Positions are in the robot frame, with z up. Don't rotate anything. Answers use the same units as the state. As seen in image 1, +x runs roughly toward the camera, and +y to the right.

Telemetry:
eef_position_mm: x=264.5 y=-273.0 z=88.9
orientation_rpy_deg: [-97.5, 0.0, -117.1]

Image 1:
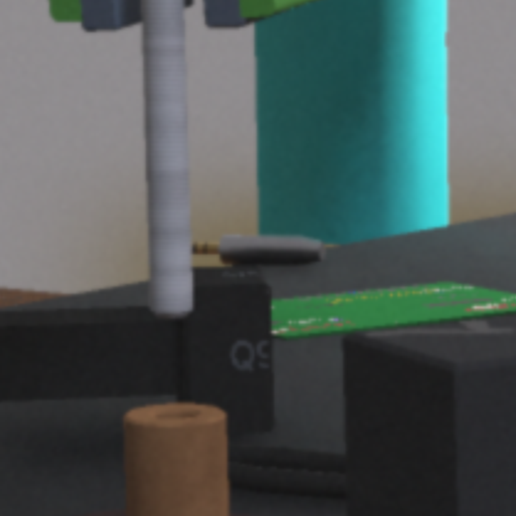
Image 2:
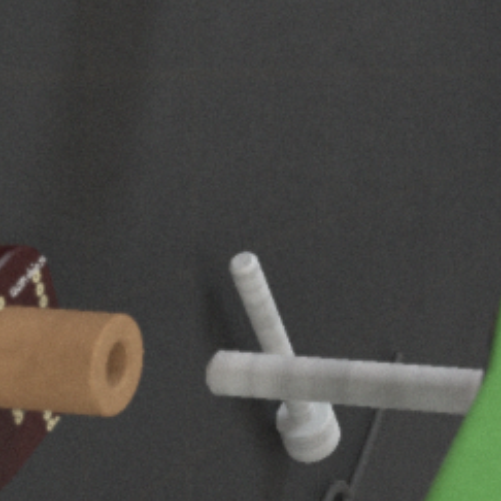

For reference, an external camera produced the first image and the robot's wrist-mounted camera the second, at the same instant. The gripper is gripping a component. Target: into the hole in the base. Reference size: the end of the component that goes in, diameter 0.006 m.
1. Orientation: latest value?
[-97.5, 0.0, -117.1]

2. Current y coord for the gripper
-273.0 mm
